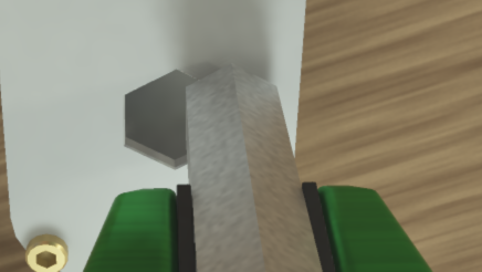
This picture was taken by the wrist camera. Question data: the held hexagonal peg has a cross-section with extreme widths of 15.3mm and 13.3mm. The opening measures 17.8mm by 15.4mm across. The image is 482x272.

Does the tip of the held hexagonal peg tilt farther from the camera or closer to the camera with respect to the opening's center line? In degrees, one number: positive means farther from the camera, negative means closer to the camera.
5.4
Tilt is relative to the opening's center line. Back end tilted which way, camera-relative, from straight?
Toward the camera.
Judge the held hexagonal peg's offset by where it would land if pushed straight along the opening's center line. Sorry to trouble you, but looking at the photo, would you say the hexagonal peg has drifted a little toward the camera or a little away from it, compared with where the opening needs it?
toward
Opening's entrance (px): (175, 120)
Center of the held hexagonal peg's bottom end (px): (230, 110)
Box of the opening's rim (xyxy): [124, 73, 227, 165]
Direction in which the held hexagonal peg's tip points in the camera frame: [-0.02, -0.36, 0.93]
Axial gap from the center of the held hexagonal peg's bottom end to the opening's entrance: 3.2 mm
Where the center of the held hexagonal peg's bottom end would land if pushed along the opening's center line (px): (229, 98)
